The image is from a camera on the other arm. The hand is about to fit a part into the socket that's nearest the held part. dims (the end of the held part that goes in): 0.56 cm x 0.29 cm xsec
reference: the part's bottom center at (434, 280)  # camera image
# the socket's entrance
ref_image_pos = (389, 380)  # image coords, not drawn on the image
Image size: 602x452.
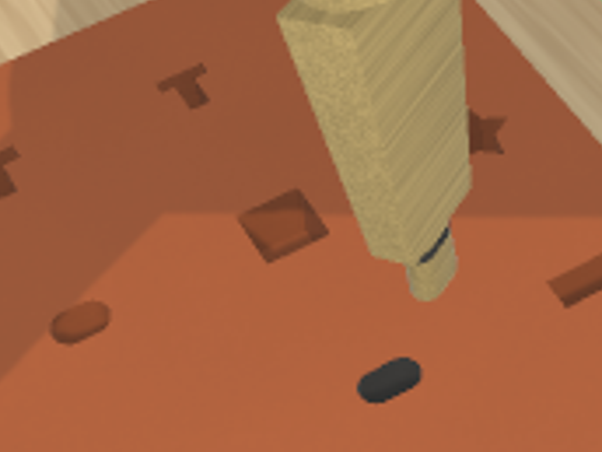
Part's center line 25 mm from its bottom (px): (385, 45)
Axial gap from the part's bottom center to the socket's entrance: 11.1 mm
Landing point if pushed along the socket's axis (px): (439, 350)
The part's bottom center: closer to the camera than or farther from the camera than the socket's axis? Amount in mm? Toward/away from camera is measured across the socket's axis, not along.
Farther, 2.7 mm
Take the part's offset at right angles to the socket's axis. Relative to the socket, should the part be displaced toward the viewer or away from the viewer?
Toward the viewer
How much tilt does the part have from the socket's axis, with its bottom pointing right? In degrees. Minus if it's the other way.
5
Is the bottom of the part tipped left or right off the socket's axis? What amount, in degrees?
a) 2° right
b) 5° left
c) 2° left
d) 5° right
d
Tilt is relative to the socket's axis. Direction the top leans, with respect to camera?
Away from the camera.
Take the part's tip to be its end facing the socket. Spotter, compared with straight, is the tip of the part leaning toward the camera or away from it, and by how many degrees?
Toward the camera, 11°
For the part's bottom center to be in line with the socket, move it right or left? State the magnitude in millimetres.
Left, 4.9 mm
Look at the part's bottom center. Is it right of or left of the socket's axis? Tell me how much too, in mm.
Right, 4.9 mm
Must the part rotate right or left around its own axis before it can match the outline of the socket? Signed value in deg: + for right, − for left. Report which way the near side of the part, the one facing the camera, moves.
-33
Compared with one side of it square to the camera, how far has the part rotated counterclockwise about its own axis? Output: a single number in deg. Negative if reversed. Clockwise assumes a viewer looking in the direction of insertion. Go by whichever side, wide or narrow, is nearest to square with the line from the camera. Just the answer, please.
-36
